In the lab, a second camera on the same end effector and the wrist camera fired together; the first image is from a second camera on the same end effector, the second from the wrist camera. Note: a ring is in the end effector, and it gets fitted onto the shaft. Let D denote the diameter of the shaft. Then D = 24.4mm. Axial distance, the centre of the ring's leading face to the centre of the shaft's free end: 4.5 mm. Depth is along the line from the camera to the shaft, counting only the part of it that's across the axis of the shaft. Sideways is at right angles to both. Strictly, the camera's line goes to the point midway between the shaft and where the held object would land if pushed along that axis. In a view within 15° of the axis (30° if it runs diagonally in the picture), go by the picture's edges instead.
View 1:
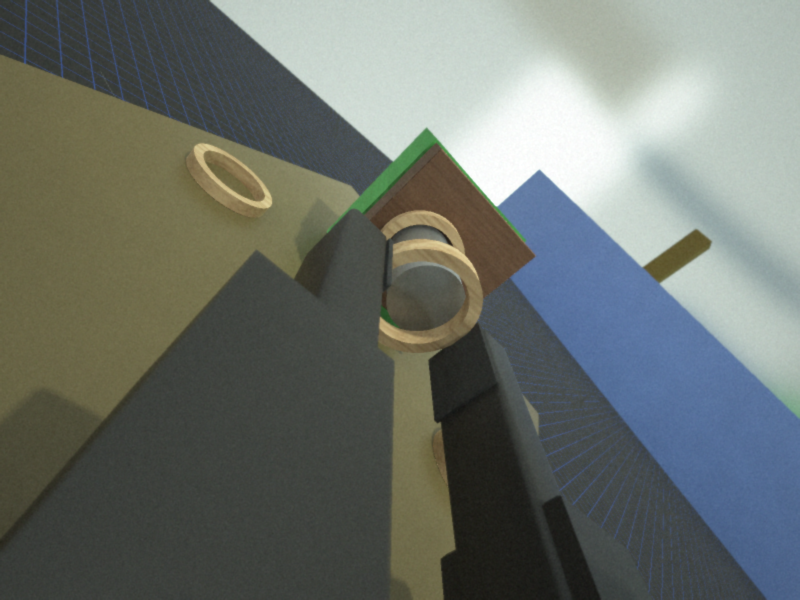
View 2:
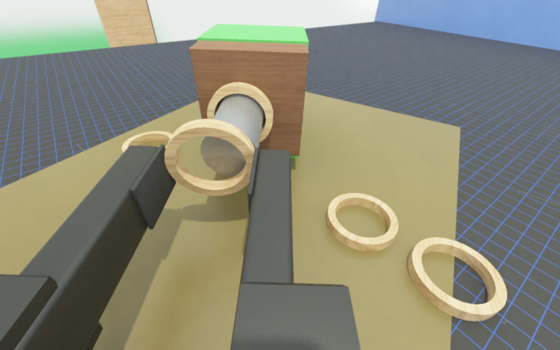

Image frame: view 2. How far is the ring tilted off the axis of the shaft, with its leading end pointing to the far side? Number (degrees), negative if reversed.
-2
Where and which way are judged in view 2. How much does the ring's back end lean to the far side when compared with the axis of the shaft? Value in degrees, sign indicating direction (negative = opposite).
2
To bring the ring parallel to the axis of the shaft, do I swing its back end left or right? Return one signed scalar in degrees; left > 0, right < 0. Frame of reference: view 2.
6
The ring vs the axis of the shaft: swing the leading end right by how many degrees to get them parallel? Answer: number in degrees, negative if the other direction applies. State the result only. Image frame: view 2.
6
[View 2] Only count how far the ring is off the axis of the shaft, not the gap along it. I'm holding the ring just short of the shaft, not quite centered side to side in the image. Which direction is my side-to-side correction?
Rightward.
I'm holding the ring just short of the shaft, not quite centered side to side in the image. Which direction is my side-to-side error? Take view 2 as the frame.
Leftward.
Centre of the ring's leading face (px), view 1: [418, 293]
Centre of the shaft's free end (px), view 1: [425, 301]
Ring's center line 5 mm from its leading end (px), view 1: [419, 303]
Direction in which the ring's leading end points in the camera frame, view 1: [-0.02, -0.56, 0.83]
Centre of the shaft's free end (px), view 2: [228, 154]
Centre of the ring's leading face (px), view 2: [213, 156]
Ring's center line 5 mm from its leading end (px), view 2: [211, 164]
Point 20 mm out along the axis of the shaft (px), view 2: [219, 183]
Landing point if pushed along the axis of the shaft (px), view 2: [215, 150]
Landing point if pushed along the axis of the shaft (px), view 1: [417, 287]
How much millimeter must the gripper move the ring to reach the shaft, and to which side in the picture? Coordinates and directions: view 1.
1.8 mm to the right
